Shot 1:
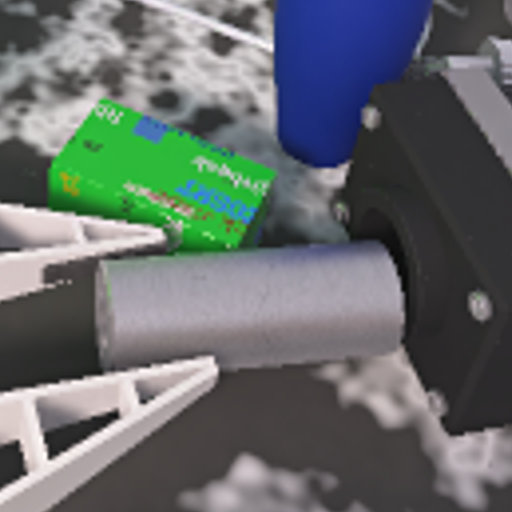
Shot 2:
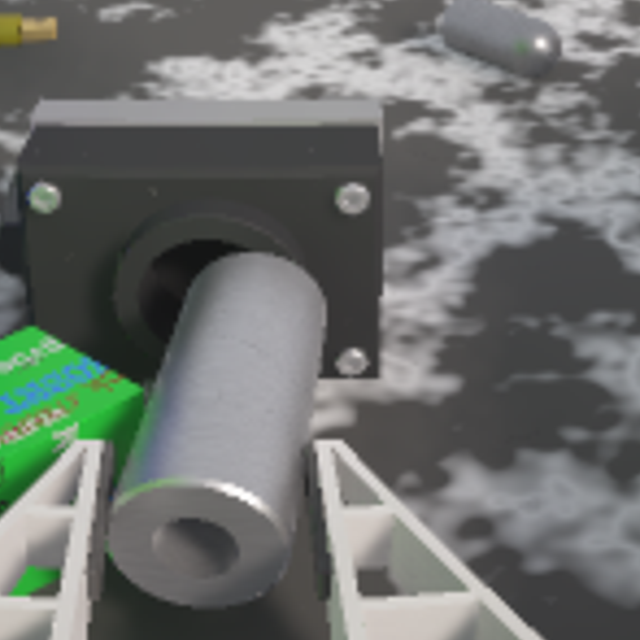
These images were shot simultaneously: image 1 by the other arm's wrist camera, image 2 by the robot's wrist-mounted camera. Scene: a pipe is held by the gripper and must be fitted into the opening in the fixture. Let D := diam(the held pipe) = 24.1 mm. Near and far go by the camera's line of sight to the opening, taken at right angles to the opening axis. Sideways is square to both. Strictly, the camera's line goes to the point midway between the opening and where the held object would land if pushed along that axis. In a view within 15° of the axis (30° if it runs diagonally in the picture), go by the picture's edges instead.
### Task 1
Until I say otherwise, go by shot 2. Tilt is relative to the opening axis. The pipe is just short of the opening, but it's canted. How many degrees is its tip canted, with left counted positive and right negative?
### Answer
-5°
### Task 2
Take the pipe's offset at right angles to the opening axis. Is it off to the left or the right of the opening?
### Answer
right
